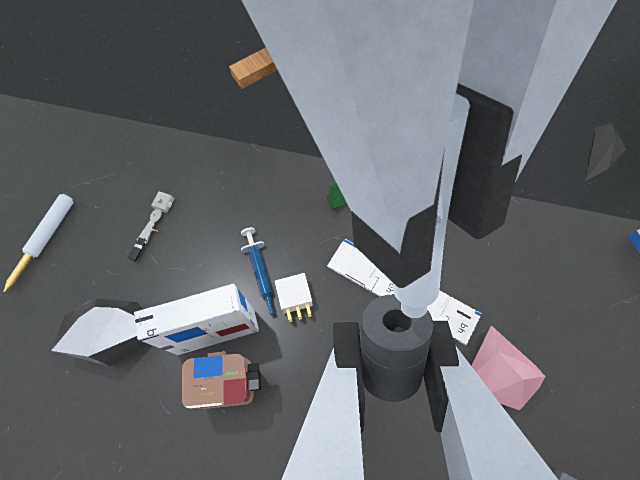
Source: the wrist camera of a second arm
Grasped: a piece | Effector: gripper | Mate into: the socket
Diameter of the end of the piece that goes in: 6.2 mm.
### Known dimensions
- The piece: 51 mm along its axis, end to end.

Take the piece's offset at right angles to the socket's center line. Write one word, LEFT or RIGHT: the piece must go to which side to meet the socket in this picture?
LEFT
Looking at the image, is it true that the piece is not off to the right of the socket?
No
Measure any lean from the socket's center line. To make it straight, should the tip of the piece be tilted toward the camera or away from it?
The tip should be tilted 5.0° toward the camera.
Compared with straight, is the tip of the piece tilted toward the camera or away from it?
The tip is tilted 5.0° away from the camera.
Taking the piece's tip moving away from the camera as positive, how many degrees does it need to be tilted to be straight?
-5.0°
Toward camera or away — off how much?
2 mm toward the camera.
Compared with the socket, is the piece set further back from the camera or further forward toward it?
Further forward
